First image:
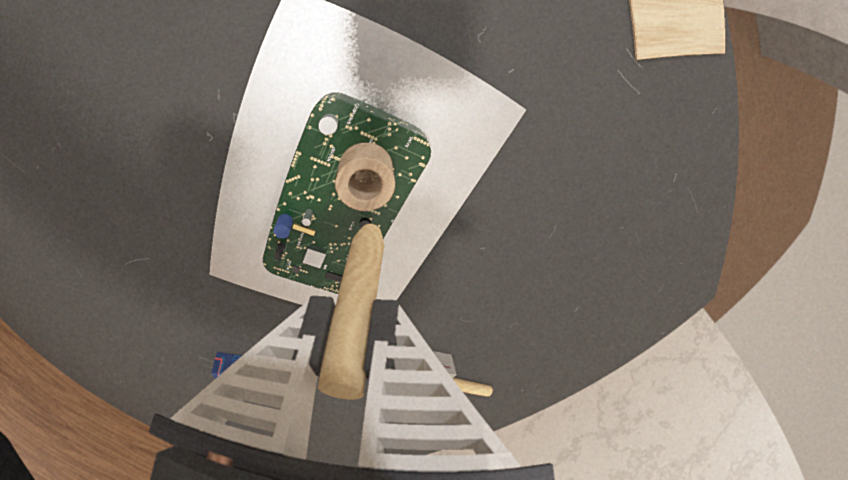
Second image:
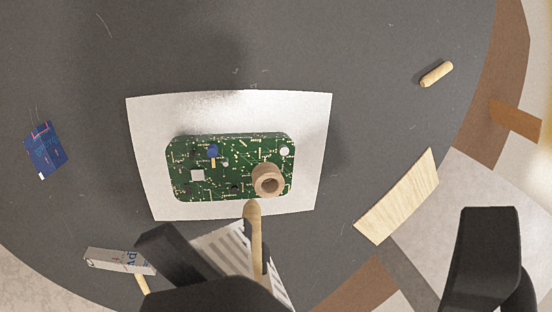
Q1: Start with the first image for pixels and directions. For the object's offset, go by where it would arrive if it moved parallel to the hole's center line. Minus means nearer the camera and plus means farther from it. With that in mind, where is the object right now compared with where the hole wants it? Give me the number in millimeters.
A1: +15 mm
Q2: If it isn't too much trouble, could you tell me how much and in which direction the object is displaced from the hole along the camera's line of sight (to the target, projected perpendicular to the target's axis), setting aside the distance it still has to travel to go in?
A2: 15 mm away from the camera
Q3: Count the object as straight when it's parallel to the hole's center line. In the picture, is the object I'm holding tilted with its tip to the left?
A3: No
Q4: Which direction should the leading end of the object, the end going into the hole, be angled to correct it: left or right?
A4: left
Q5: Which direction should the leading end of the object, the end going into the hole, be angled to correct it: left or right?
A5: left
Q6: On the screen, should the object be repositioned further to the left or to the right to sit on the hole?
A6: It should be repositioned further to the left.
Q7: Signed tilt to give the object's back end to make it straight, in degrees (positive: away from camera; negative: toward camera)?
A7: -6°
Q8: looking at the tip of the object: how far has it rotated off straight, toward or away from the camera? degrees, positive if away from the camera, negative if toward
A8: -6°
